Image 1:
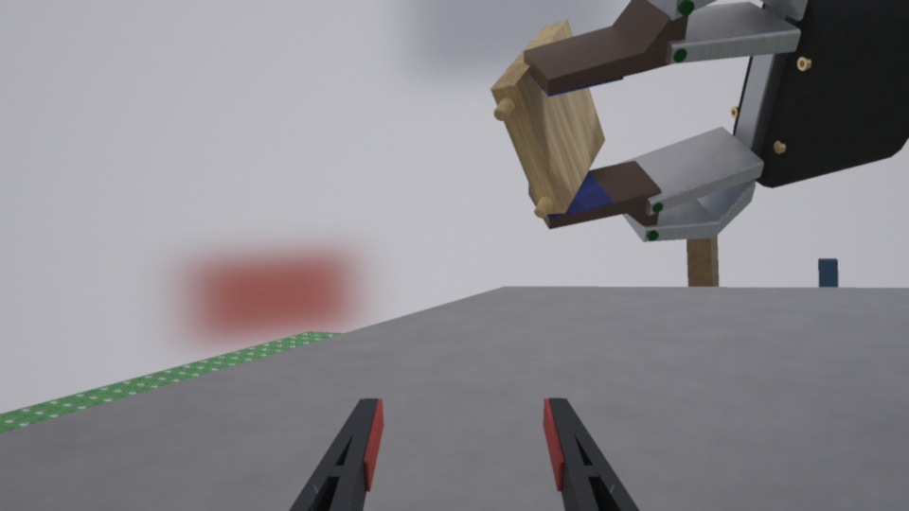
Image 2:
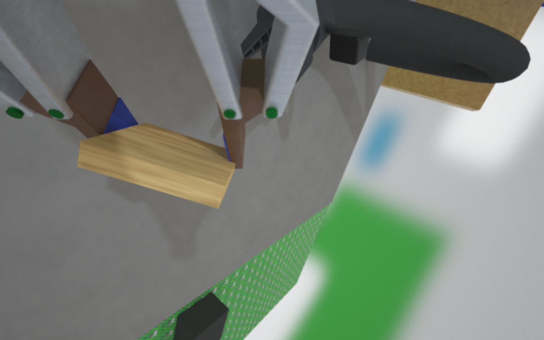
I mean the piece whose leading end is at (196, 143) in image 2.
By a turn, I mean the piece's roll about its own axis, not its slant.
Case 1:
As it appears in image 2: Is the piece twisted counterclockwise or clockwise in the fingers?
clockwise
